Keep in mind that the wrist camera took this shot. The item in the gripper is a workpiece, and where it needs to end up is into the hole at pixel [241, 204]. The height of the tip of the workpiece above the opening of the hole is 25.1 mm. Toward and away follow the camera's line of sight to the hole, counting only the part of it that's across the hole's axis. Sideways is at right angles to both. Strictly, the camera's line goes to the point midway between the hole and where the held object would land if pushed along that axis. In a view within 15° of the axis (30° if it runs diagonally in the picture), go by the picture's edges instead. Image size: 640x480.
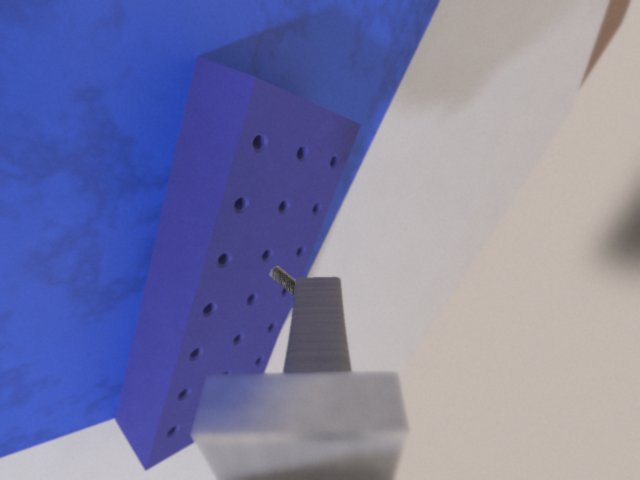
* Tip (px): (273, 270)
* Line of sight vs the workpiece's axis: 66.2°
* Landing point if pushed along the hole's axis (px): (225, 233)
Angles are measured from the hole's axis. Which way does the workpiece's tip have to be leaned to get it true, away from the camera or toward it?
Away
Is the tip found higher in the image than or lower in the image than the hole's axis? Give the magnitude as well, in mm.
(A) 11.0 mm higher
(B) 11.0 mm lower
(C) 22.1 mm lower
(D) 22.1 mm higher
B
